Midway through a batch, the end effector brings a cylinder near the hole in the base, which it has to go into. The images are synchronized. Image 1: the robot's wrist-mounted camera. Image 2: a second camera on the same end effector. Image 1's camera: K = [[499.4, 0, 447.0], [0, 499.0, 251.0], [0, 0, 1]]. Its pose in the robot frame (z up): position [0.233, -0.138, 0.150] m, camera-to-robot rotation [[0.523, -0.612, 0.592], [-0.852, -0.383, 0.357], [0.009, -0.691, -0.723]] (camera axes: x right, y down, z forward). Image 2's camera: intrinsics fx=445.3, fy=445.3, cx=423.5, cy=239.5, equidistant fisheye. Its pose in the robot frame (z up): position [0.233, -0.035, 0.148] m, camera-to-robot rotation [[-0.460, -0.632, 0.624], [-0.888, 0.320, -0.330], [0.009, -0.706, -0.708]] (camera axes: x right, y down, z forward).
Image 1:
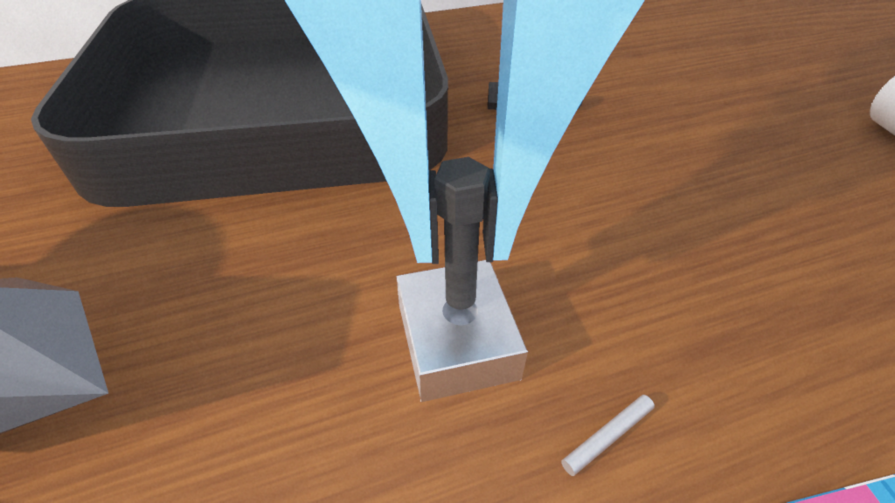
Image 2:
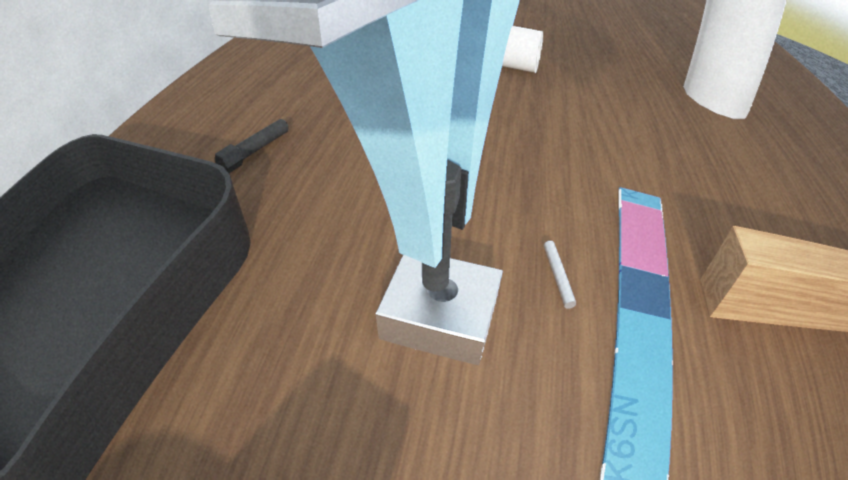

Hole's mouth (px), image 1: [460, 310]
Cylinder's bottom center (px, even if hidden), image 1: [460, 300]
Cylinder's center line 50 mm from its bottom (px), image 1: [462, 180]
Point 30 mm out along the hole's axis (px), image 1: [462, 247]
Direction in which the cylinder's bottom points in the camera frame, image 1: [0.01, 0.70, 0.72]
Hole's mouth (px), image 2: [442, 289]
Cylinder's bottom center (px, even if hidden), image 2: [435, 283]
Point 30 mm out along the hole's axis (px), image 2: [446, 231]
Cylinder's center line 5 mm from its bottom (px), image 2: [435, 274]
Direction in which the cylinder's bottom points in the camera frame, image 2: [0.01, 0.70, 0.72]
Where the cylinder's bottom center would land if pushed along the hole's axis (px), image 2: [435, 285]
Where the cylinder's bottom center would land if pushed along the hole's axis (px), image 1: [460, 302]

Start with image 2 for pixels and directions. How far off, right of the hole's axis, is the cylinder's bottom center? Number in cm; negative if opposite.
-0.29

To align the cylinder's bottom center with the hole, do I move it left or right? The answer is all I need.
Right

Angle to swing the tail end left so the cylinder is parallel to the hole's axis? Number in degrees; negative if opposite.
-1

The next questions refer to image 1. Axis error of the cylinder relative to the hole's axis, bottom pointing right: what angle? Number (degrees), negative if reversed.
1
